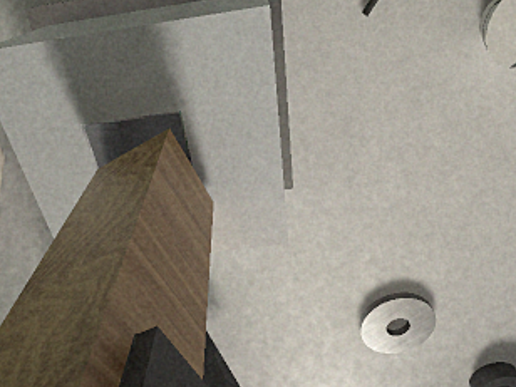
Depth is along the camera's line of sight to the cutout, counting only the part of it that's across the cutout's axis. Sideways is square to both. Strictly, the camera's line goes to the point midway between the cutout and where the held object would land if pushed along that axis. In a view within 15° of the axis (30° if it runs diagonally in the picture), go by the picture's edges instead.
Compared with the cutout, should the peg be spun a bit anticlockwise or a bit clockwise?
clockwise

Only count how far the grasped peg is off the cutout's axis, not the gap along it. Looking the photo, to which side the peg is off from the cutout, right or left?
Right

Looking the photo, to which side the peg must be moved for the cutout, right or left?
Left

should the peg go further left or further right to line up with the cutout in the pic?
further left

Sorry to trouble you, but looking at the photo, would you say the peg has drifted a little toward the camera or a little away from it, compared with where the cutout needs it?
away
